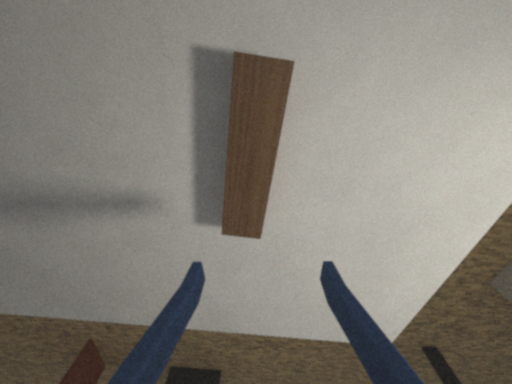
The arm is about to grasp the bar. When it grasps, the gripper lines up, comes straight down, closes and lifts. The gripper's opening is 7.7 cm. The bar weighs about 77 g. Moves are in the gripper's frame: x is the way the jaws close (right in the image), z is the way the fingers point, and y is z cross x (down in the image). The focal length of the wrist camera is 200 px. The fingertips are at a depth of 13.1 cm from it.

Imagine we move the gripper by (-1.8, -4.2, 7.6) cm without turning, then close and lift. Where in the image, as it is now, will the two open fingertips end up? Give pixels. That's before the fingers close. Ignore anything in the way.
(197, 169) and (283, 168)

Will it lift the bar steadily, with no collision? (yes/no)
yes
